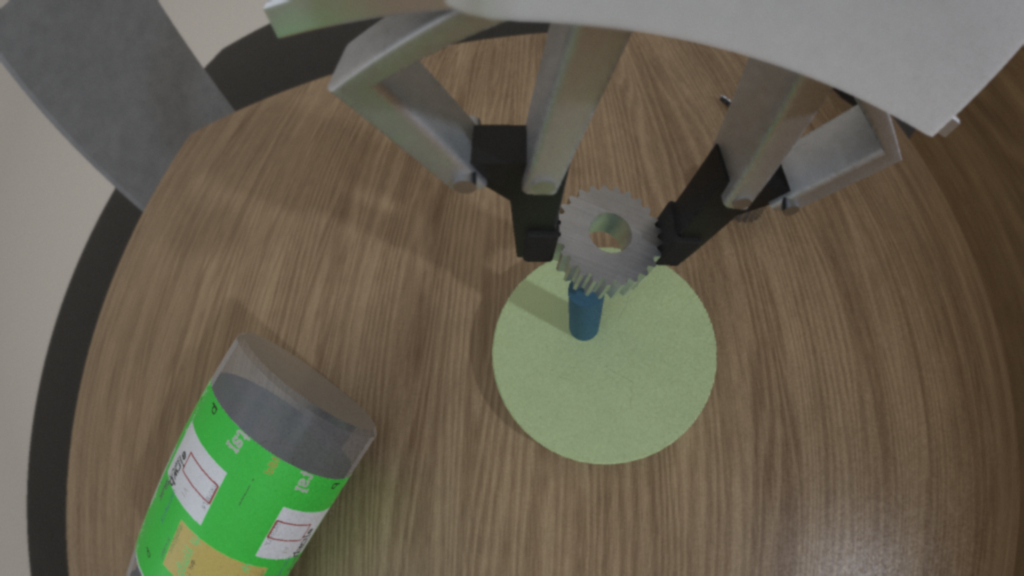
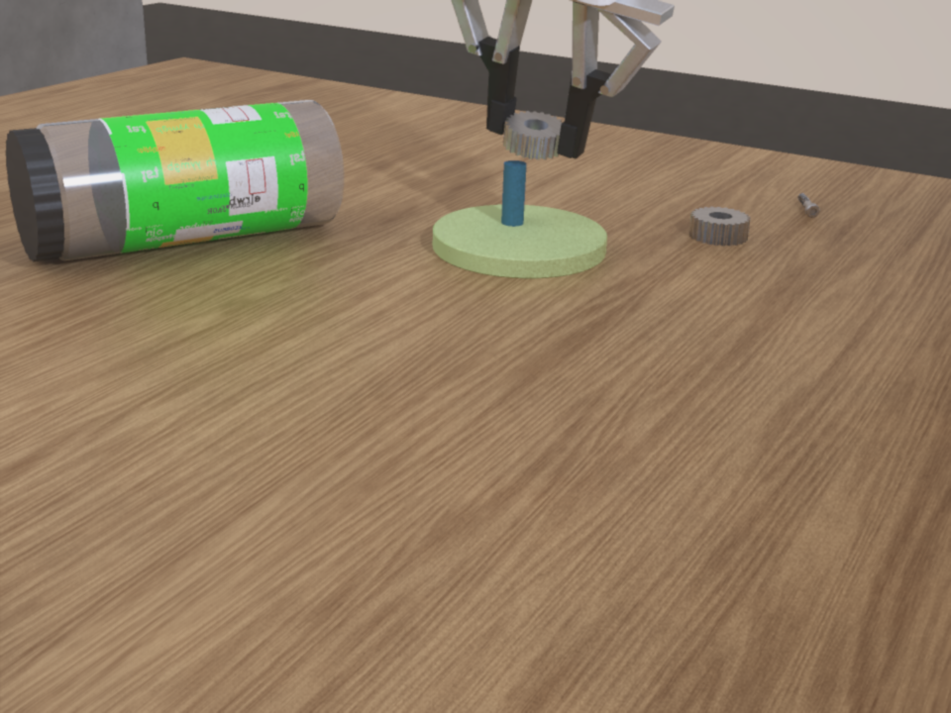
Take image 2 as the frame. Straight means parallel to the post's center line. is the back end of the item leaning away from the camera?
no
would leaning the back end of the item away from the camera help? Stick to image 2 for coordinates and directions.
yes
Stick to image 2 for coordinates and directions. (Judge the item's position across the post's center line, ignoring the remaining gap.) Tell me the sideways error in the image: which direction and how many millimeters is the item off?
Right, 8.8 mm
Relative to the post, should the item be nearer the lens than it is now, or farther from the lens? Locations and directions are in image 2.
Nearer
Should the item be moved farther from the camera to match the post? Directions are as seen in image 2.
No
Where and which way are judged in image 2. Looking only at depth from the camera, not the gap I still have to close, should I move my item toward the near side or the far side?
Toward the near side.
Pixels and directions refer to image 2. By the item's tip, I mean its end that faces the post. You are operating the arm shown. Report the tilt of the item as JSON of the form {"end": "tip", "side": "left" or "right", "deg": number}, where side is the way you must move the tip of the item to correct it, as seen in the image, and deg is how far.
{"end": "tip", "side": "right", "deg": 4}
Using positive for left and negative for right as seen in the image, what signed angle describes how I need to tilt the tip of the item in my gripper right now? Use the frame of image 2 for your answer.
-4°
